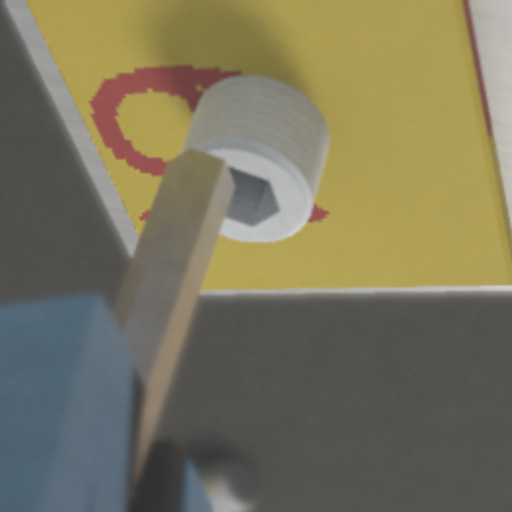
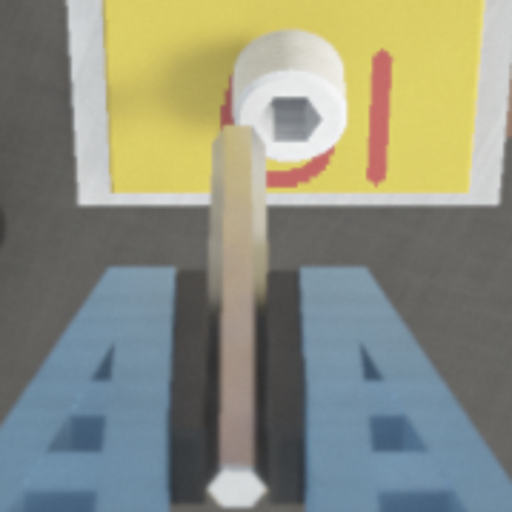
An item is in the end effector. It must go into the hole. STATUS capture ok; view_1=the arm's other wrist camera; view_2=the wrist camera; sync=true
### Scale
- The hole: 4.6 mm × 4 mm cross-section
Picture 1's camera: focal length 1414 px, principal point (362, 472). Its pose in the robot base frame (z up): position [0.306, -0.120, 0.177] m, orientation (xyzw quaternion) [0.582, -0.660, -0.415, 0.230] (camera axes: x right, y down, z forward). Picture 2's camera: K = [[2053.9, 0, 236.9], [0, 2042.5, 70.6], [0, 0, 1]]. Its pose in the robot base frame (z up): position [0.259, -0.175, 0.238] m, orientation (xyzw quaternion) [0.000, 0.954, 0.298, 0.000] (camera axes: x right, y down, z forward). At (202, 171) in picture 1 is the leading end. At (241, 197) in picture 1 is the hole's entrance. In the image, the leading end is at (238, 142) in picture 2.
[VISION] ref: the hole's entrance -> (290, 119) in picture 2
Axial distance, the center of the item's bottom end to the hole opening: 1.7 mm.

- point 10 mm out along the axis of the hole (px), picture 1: (196, 336)
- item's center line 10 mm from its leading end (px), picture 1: (152, 314)
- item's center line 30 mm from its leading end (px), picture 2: (237, 459)
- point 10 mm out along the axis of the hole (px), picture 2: (293, 209)
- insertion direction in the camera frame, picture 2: [0.00, -0.57, 0.82]
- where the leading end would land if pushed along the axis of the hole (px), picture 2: (238, 127)
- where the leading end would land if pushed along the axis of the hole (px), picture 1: (210, 148)

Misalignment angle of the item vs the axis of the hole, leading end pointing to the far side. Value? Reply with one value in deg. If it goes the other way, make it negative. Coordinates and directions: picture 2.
0

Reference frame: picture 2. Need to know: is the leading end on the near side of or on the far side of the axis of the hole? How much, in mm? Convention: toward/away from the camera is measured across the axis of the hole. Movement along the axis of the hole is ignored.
far side, 0.6 mm

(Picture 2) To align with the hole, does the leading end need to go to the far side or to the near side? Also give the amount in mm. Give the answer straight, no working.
near side, 0.6 mm
